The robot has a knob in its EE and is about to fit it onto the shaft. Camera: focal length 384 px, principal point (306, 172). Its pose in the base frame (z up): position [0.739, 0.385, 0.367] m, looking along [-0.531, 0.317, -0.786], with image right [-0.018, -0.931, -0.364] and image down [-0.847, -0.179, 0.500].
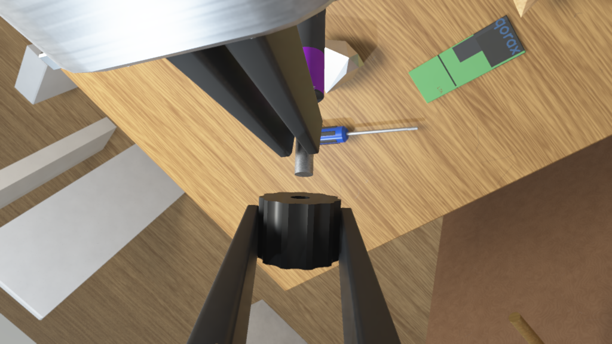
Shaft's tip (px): (303, 174)
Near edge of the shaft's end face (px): (303, 171)
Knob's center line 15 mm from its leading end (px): (298, 235)
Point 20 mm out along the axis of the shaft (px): (302, 226)
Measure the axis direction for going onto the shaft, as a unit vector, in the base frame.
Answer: [0.67, 0.24, -0.71]
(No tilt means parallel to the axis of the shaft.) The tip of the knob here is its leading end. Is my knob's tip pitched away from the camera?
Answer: No.
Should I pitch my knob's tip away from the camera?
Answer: Yes.
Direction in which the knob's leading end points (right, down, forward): [0.04, -1.00, -0.08]
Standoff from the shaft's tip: 9.0 mm
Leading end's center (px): (300, 197)
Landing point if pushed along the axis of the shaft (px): (300, 174)
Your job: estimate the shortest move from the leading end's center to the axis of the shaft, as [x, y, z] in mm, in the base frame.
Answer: [0.3, -1.2, -0.2]
